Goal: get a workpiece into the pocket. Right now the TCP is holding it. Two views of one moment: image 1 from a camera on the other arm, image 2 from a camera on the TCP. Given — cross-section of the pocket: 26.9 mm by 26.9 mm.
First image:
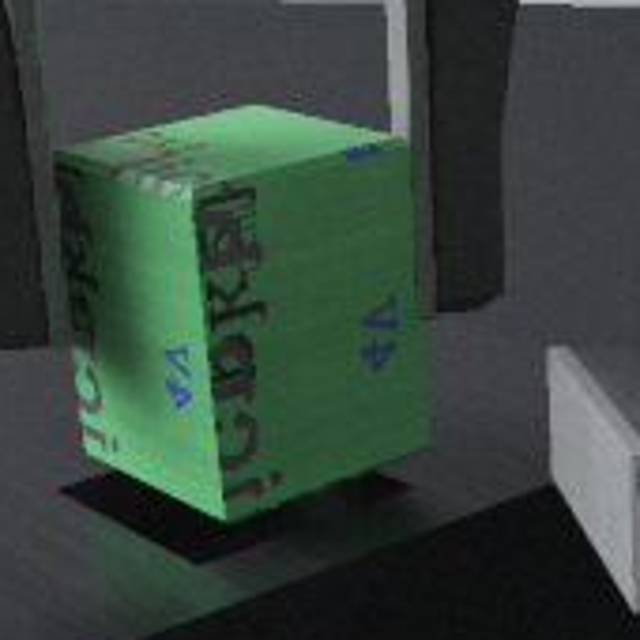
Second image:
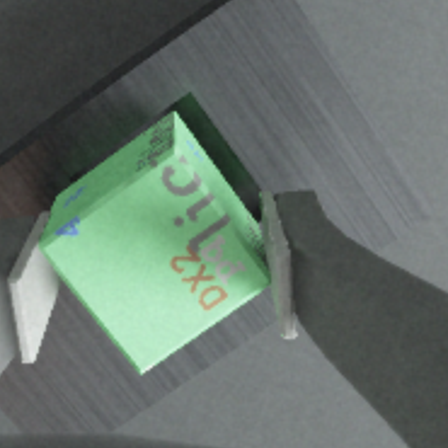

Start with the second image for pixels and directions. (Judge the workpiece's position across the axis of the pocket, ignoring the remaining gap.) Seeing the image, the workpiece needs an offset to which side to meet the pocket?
The right
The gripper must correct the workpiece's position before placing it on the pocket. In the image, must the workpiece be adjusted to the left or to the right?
To the right
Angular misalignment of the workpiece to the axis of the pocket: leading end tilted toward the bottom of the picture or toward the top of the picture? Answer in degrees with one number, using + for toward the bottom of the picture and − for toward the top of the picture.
1
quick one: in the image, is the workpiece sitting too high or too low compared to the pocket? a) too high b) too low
b
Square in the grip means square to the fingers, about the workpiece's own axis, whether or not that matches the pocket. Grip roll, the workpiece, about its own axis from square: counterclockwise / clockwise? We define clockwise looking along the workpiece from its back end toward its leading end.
Counterclockwise
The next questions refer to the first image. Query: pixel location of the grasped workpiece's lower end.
[257, 456]
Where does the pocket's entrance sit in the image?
[233, 488]
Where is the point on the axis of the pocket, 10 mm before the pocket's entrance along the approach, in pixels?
[225, 397]
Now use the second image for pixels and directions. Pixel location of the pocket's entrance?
[172, 194]
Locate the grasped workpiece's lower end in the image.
[158, 209]
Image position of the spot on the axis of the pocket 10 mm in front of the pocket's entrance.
[172, 209]
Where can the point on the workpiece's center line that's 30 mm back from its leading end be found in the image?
[156, 259]
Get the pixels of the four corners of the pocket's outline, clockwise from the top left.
[68, 179], [190, 91], [276, 211], [157, 293]
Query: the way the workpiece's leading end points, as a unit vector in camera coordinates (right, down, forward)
[-0.13, -0.29, 0.95]
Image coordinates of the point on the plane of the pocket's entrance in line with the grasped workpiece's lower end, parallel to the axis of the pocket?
[158, 206]
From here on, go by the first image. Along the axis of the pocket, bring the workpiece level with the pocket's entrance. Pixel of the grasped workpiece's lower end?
[259, 479]
